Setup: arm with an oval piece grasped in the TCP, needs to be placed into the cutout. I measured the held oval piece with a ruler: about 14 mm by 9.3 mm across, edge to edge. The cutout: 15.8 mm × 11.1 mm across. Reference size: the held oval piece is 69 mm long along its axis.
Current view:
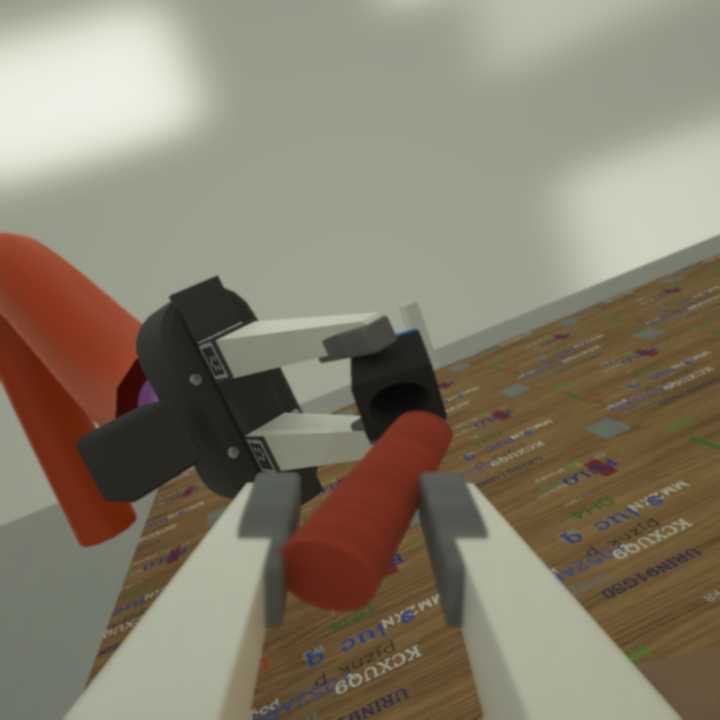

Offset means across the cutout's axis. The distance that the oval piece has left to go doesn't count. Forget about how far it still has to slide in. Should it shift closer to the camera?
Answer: Yes
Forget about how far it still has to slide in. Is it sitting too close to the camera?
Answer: No
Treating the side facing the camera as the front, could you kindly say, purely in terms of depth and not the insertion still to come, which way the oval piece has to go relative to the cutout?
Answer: Toward the front
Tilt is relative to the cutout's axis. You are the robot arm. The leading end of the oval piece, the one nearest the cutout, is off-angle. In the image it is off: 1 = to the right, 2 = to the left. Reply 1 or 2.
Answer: 1
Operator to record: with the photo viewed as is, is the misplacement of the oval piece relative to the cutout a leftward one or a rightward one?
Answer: Rightward
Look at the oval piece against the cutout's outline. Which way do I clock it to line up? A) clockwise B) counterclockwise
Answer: B
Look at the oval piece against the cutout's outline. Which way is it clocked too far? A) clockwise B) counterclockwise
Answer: A
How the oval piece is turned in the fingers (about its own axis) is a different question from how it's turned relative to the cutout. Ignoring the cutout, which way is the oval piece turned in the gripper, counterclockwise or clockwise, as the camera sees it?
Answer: It's turned clockwise in the gripper.
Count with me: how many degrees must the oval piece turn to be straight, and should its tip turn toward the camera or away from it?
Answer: 14 degrees, toward the camera.
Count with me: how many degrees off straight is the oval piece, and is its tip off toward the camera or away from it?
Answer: 14 degrees, away from the camera.
